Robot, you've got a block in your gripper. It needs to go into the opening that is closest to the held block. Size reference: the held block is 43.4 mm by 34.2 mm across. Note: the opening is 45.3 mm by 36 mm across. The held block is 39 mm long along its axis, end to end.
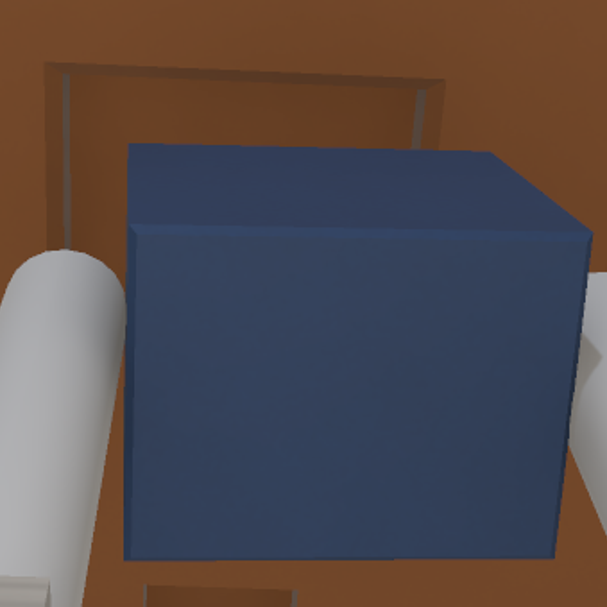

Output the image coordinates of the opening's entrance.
(238, 221)

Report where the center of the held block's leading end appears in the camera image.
(302, 282)

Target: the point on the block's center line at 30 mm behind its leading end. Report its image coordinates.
(339, 369)

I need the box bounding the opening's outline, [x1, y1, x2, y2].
[60, 78, 428, 352]

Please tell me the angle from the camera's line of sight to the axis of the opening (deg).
22°

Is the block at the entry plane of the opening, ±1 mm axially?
No

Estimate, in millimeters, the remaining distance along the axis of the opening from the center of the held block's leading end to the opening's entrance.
10.1 mm

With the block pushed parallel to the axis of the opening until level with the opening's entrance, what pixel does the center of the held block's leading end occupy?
(299, 249)

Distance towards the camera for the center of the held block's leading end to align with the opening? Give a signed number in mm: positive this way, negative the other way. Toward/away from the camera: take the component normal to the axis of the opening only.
+4.4

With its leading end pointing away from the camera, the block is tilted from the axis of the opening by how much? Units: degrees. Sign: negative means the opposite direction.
+8

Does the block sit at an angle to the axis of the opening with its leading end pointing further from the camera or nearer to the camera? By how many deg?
Further, 8°

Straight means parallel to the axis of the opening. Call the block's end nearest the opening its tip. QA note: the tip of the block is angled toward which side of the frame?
Left

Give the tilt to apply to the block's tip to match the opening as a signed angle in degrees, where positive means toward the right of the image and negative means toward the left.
+5°
